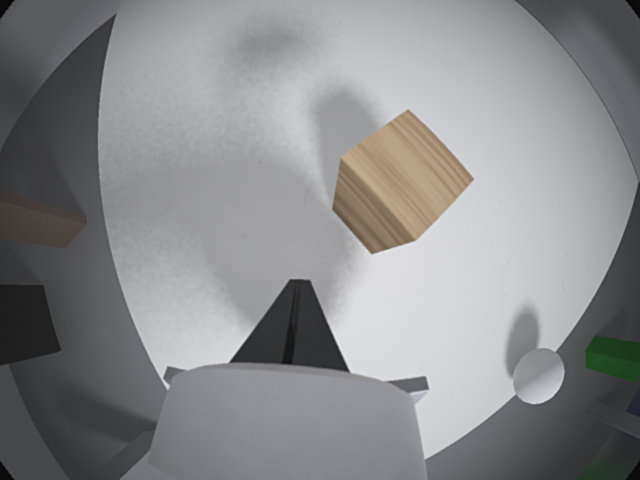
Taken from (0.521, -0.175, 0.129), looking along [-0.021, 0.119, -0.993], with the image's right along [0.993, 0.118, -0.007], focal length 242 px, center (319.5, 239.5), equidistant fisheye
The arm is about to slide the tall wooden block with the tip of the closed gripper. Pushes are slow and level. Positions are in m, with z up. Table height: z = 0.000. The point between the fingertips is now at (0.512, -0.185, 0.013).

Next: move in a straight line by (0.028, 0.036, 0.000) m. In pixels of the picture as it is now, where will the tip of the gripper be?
(366, 220)

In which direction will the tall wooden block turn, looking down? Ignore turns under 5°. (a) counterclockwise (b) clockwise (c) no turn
c
